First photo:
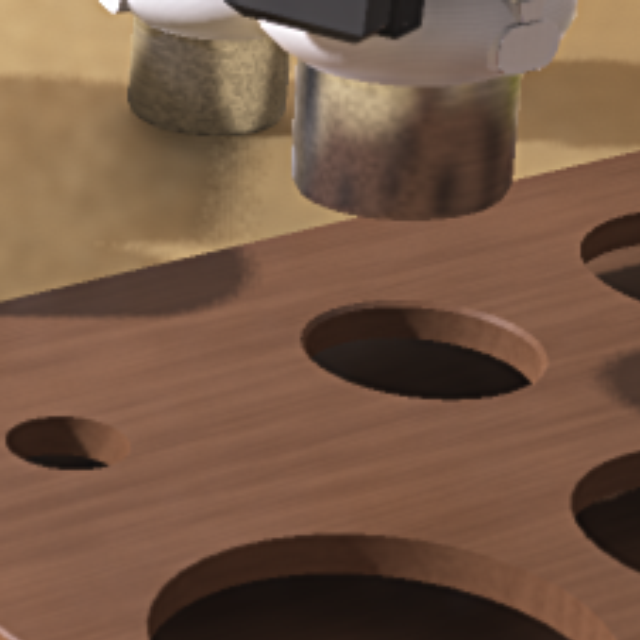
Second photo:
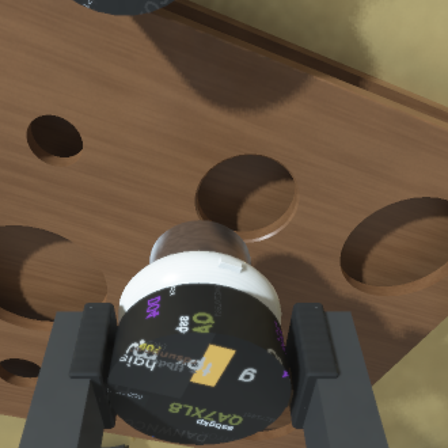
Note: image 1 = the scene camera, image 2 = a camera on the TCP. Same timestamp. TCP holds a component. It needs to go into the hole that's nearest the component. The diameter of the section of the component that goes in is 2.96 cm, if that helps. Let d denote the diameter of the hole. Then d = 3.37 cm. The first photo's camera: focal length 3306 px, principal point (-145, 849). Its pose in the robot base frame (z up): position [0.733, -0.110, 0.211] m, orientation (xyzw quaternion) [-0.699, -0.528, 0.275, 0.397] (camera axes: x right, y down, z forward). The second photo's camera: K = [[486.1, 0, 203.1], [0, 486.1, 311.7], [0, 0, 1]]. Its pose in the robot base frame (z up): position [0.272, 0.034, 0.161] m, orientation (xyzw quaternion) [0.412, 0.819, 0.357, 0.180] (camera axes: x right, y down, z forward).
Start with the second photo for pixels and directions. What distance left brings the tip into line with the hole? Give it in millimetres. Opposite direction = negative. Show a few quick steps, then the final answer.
Tip at (200, 260), hole at (246, 201)
Gap along the axis ≈ 29.2 mm
Pushed straight in, it lands at (200, 203)
Its miss has a component of 46.2 px left
Scale that way ≈ 2.96 px/mm
Offset = 46.2 / 2.96 = 15.6 mm
So: -15.6
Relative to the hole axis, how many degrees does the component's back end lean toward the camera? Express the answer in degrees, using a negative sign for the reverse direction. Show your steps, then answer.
If it were straight, the component would be seen about 41° from end-on
It's seen about 37° from end-on
Its back end leans 41 - 37 = 4° toward the camera, so its tip points away from the camera
So: +4
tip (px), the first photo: (400, 185)
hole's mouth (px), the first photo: (423, 348)
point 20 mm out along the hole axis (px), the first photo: (441, 216)
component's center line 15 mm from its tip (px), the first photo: (408, 76)
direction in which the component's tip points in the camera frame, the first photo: [0.02, 0.86, 0.50]
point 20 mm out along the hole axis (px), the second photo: (250, 239)
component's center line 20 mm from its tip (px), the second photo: (199, 306)
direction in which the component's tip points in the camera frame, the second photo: [0.00, -0.69, 0.72]
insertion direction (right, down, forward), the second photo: [0.00, -0.73, 0.68]
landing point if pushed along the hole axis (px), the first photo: (375, 384)
